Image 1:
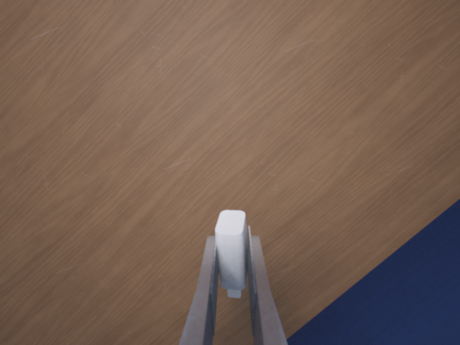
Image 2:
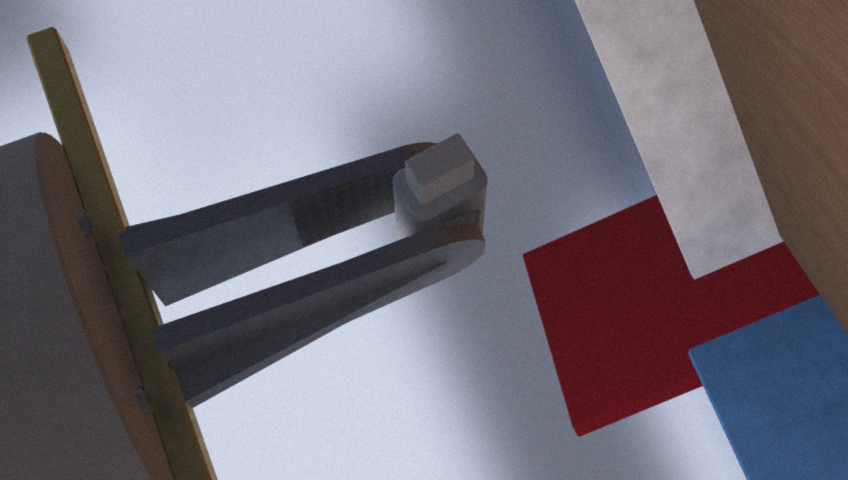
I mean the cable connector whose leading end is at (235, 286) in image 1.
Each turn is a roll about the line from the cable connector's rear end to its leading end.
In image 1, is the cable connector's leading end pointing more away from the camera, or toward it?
away

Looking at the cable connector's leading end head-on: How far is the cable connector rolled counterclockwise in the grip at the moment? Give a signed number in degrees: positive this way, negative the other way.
8.1

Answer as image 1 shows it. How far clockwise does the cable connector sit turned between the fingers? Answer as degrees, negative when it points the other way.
8.1

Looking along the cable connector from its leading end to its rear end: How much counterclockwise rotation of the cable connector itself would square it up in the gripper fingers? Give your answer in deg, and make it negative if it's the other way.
-8.1
